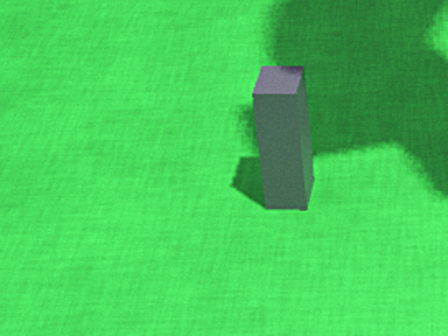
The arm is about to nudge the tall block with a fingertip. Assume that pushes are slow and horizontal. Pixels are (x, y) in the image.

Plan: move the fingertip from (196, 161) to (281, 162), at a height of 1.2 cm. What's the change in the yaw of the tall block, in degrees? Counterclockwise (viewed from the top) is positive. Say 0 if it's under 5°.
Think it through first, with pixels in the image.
In the image, it goes mostly right.
The center of mass is at (284, 138). Projected to the push's height, it's at (288, 174).
The push's line passes above the center of mass.
Pushing right, above the center of mass, turns it clockwise.
Answer: -35
